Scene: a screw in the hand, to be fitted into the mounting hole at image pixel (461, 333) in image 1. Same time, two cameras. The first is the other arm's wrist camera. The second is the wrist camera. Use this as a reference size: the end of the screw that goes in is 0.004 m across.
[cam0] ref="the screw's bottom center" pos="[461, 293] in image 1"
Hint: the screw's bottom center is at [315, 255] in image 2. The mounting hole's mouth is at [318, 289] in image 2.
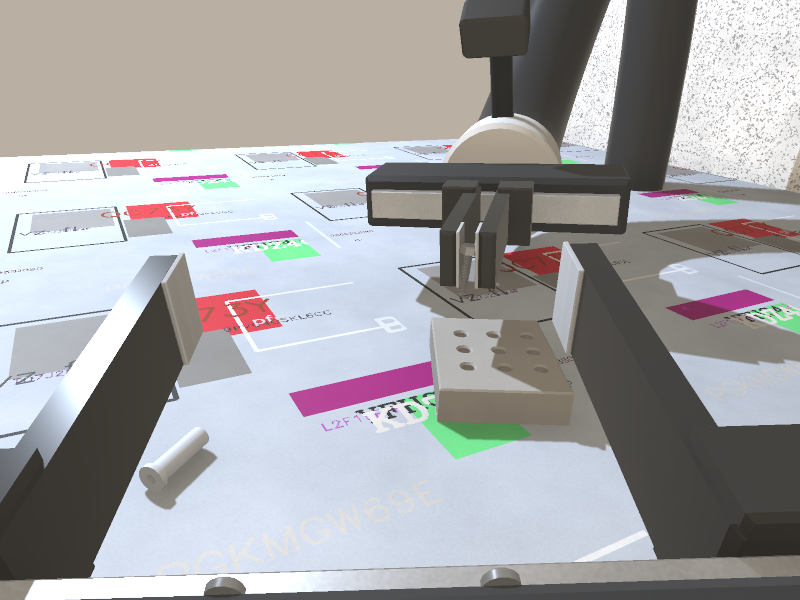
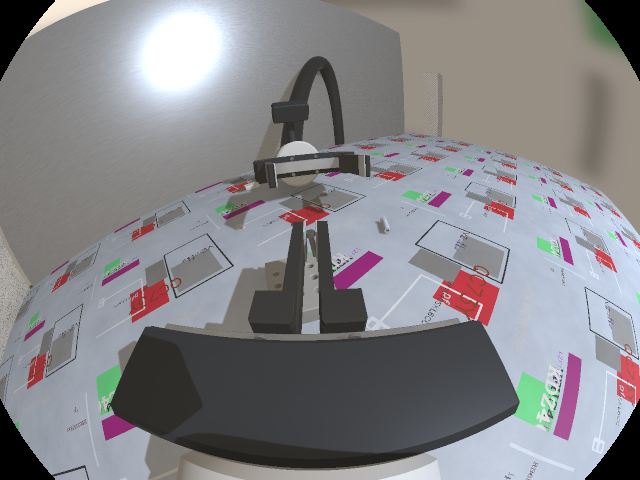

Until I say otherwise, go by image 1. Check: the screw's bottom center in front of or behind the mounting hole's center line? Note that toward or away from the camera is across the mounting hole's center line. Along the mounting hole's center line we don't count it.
in front
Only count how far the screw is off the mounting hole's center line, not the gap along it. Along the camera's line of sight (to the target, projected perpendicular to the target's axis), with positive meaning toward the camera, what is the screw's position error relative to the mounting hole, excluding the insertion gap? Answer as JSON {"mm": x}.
{"mm": 10.6}
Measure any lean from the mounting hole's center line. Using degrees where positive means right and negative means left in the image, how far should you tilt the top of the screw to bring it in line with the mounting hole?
-5°
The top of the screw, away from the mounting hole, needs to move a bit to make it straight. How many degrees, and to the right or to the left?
5° to the left
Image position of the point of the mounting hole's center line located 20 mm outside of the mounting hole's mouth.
[464, 292]
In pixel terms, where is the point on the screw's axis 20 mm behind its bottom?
[469, 247]
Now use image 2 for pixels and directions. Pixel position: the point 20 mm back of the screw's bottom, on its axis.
[310, 232]
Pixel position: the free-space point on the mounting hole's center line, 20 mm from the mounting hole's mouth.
[316, 269]
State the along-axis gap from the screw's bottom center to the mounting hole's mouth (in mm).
24.0 mm
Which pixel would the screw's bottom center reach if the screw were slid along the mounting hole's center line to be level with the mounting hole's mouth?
[318, 279]
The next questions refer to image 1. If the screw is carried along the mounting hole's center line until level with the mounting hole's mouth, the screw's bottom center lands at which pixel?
[457, 344]
